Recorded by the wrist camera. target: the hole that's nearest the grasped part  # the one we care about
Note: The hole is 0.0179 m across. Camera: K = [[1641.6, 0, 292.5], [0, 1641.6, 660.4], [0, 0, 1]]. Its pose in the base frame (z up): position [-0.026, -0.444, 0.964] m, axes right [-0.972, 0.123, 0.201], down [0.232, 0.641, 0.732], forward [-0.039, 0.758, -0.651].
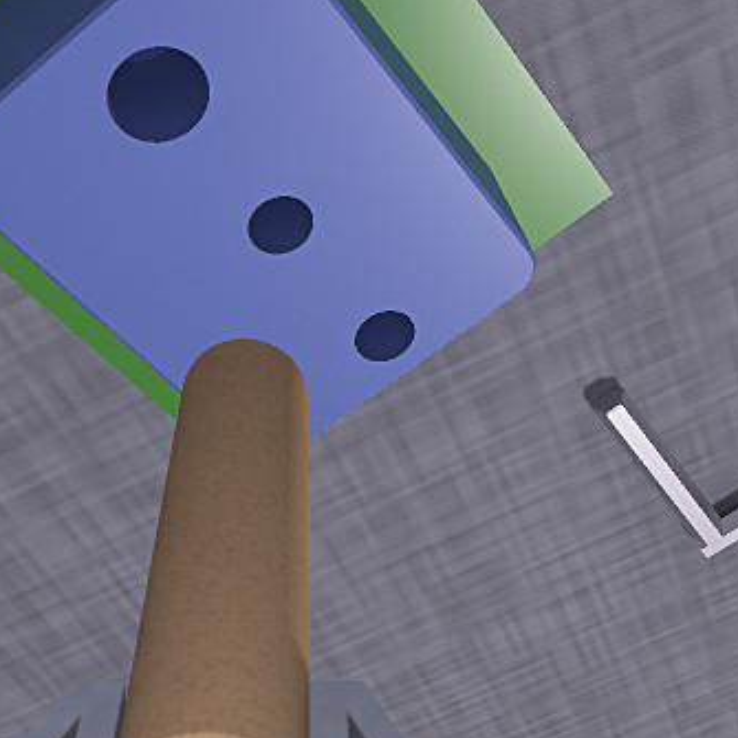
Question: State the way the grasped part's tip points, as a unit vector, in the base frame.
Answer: [-0.16, 0.34, -0.93]
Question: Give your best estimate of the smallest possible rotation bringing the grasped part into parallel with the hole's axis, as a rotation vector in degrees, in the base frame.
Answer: [-20, -9, 0]
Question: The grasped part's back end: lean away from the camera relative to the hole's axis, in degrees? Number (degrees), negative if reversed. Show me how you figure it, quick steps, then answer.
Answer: Tip at (245,399)
50 mm back along its center line: (231,561)
If it were straight, that would be at (322,665)
The difference has a component of 102.1 px closer to the camera
At about 5.87 px/mm, that's 102.1 / 5.87 = 17.4 mm
Its back end leans asin(17.4 / 50) = 20° that way, so its tip points farther from the camera
Answer: -20
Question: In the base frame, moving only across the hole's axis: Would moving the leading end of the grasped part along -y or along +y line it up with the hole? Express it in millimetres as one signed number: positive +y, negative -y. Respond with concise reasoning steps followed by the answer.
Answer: Move right ≈ 0.2 mm, along [-1.00, -0.07, 0.00]
Move farther from the camera ≈ 0.9 mm, along [-0.07, 1.00, 0.00]
y: 0.2 × -0.07 + 0.9 × 1.0 = 0.9 mm
Answer: 0.9
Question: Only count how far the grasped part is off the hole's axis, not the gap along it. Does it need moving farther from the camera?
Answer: Yes.
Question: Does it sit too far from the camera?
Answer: No.
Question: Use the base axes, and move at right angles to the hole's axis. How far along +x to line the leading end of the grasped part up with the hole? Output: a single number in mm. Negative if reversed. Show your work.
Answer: Move right ≈ 0.2 mm, along [-1.00, -0.07, 0.00]
Move farther from the camera ≈ 0.9 mm, along [-0.07, 1.00, 0.00]
x: 0.2 × -1.0 + 0.9 × -0.07 = -0.3 mm
Answer: -0.3
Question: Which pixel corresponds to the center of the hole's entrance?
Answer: (158,95)
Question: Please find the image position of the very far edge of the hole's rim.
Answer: (171,140)
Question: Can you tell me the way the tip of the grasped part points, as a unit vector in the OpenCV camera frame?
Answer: [0.01, -0.50, 0.87]
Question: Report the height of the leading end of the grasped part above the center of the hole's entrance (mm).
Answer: 83.9 mm
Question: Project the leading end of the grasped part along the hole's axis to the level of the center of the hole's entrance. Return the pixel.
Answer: (155,91)
